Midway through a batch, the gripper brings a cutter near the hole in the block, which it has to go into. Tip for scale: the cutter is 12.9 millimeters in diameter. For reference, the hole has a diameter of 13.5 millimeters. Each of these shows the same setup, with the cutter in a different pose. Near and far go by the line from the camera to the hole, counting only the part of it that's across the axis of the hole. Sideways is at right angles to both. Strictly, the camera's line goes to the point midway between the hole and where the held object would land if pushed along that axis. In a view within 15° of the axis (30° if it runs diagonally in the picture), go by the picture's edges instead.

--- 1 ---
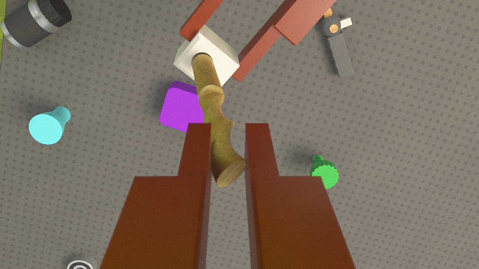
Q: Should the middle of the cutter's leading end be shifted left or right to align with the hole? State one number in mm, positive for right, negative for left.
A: 0
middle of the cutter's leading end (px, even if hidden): [202, 64]
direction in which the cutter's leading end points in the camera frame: [-0.15, -0.44, 0.89]
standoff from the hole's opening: 3 mm

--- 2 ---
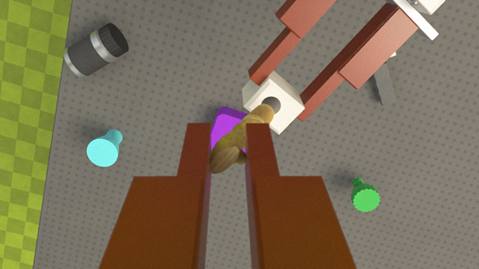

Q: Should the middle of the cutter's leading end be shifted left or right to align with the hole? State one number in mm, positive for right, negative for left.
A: +5
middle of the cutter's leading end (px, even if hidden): [264, 113]
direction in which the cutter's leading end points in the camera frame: [0.16, -0.17, 0.97]
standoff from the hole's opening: 14 mm

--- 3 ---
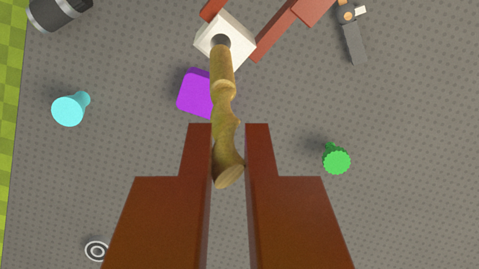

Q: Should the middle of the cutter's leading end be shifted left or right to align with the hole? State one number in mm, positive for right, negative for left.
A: 0
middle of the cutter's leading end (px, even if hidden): [220, 54]
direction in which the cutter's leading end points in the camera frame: [-0.06, -0.49, 0.87]

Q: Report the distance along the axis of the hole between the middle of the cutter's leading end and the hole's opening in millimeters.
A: Can't tell exactly from nearly end-on: roughly 6 to 35 mm. A side view would settle it.

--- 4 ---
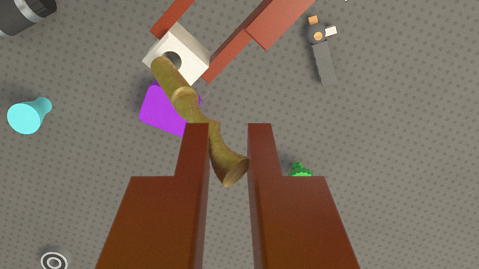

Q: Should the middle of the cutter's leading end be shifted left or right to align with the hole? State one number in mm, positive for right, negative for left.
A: +4
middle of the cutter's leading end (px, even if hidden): [160, 66]
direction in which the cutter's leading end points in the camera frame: [-0.35, -0.42, 0.84]
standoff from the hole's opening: 7 mm

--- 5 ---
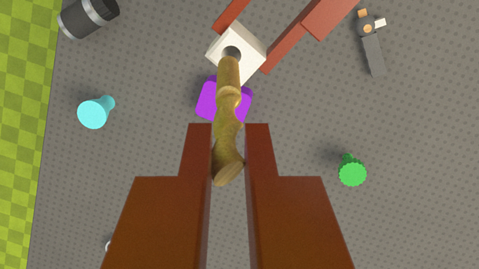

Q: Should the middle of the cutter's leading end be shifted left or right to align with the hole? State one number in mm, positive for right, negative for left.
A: 0
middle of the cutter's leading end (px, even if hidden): [228, 65]
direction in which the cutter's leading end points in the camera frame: [-0.02, -0.43, 0.90]
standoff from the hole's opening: 23 mm

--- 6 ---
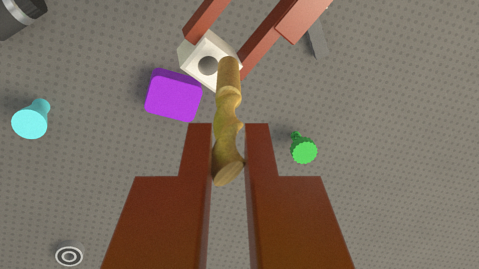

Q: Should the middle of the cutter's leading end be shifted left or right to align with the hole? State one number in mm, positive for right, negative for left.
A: -12
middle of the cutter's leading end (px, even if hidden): [228, 65]
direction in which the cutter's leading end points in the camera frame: [-0.02, -0.43, 0.90]
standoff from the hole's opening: 13 mm

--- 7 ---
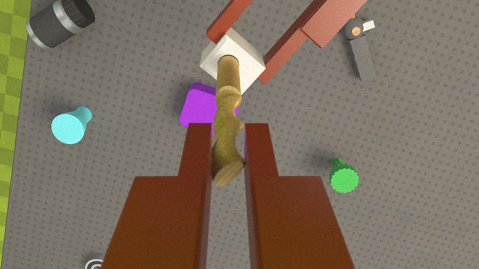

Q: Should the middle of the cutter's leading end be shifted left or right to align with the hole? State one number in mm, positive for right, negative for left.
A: 0
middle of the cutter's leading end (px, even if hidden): [228, 65]
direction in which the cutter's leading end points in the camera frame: [-0.02, -0.43, 0.90]
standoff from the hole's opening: 1 mm

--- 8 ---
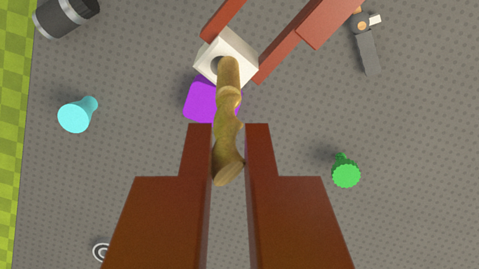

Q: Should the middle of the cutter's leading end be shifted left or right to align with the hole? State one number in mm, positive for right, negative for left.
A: -4
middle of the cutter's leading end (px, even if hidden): [228, 65]
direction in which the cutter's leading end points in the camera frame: [-0.02, -0.43, 0.90]
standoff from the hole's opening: 1 mm
